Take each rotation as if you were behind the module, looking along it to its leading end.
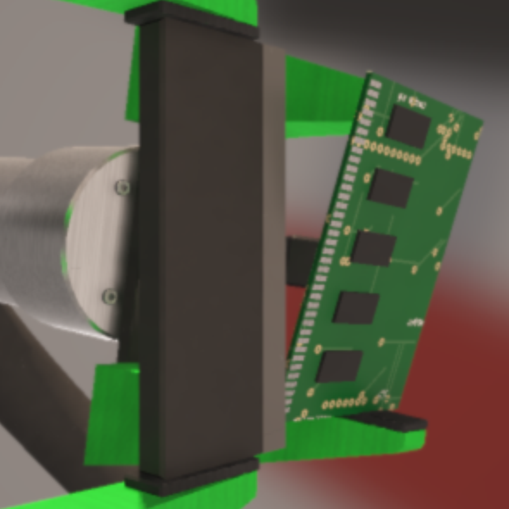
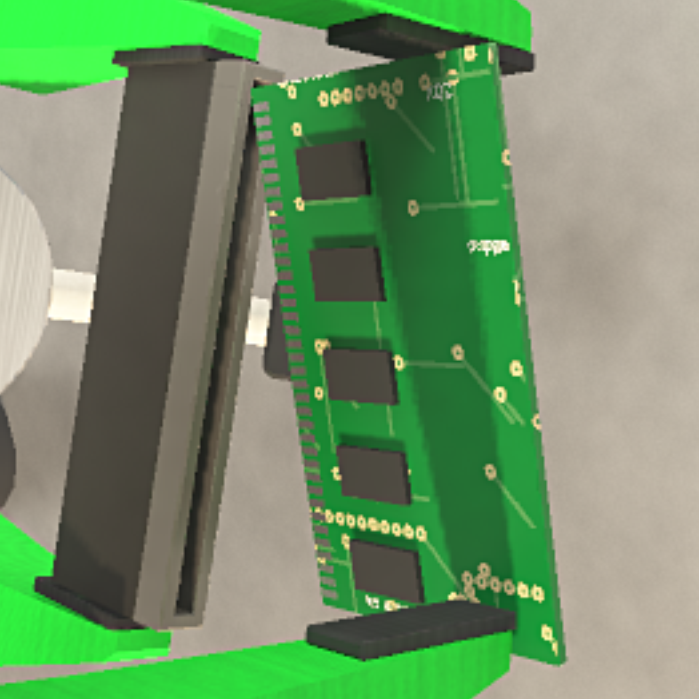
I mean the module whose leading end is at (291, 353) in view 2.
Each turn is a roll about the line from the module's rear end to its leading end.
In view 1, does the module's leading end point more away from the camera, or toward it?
Toward
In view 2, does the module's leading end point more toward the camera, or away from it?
Away
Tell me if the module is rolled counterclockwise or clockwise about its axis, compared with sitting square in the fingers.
Counterclockwise
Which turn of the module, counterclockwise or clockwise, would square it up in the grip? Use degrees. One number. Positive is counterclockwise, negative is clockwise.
-12
